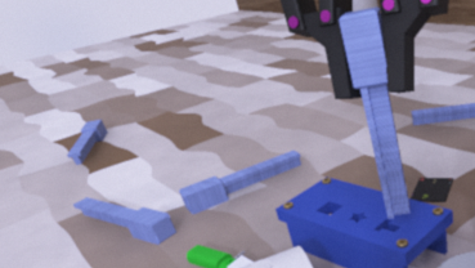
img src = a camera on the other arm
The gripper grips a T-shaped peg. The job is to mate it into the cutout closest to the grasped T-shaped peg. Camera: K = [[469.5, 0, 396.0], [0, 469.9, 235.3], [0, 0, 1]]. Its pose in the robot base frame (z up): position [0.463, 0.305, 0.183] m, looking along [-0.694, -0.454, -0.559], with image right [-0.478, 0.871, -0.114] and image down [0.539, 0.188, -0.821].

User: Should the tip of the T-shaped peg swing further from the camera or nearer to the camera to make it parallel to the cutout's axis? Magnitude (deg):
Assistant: Further, 4°
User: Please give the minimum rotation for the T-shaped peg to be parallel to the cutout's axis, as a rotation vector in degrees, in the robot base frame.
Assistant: [-5, 2, 0]
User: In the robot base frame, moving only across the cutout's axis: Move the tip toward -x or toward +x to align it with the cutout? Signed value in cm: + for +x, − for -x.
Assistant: +0.1
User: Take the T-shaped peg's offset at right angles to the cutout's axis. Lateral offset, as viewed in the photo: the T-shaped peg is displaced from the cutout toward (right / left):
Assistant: Right
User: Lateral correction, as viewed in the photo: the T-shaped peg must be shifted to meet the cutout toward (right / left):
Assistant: Left
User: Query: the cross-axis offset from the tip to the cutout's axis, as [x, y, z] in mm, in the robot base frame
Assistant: [1.2, -6.8, 0.0]
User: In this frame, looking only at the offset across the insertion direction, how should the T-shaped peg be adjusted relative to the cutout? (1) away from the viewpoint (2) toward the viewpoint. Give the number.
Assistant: 1
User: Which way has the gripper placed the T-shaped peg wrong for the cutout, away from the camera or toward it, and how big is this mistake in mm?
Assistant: Toward the camera, 3 mm.
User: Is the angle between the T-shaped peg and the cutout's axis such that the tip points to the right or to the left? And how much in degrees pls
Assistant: Right, 3°
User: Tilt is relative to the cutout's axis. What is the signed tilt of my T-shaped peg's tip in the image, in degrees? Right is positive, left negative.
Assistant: 3°
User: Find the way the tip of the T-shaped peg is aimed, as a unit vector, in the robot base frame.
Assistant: [0.03, 0.09, -1.00]
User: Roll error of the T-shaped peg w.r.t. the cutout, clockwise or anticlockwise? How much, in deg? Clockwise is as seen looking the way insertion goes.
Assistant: Anticlockwise, 34°
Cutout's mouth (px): [388, 226]
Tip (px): [399, 212]
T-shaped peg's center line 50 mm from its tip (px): [379, 113]
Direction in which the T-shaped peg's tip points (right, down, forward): [0.18, 0.85, 0.50]
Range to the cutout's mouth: 24.1 cm
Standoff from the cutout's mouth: 0.9 cm
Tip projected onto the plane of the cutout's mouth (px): [401, 227]
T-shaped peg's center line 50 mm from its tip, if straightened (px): [386, 115]
